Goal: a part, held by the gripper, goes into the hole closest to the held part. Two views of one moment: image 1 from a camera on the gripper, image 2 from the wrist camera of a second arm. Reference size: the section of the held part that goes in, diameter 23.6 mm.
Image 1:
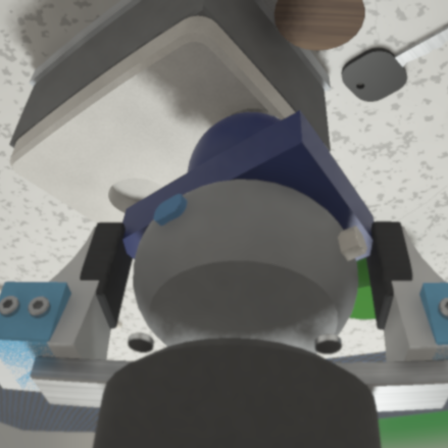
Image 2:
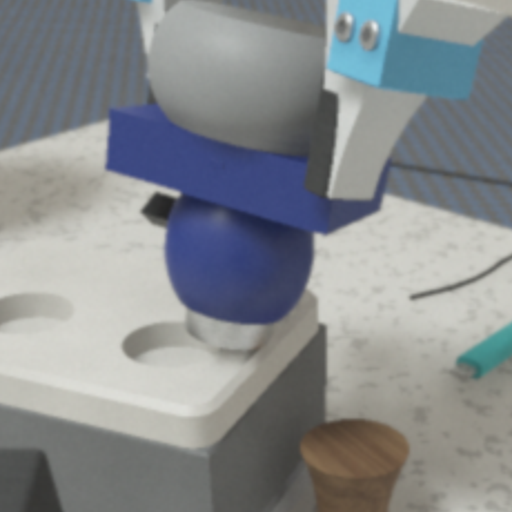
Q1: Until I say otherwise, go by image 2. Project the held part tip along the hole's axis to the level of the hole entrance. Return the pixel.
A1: [227, 343]
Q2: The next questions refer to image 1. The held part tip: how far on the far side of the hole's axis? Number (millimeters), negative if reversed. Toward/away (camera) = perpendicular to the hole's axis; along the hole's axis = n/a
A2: -13.2
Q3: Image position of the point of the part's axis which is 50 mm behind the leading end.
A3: [247, 241]
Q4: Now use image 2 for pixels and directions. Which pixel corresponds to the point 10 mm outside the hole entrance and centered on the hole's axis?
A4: [168, 309]
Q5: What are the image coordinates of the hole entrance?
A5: [171, 343]
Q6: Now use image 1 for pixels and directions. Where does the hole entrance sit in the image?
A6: [231, 155]
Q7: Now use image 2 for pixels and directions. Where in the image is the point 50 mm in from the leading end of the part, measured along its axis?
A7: [256, 141]
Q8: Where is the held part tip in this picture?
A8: [227, 333]
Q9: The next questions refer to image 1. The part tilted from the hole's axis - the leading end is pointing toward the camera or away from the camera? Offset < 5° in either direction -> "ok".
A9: Away
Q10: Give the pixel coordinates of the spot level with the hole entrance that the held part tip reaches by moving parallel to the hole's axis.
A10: [253, 130]
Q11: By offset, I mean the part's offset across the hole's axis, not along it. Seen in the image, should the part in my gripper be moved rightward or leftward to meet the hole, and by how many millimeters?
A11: Leftward, 7.4 mm
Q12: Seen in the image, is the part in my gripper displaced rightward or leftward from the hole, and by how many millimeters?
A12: Rightward, 7.4 mm
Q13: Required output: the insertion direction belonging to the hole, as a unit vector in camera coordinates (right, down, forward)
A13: [-0.01, -0.87, 0.49]
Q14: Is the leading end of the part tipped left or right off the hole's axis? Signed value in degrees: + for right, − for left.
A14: 1
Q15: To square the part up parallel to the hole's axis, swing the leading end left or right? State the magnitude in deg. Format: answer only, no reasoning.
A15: Left, 1°
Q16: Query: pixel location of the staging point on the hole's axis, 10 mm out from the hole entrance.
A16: [229, 176]
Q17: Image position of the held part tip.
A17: [253, 136]
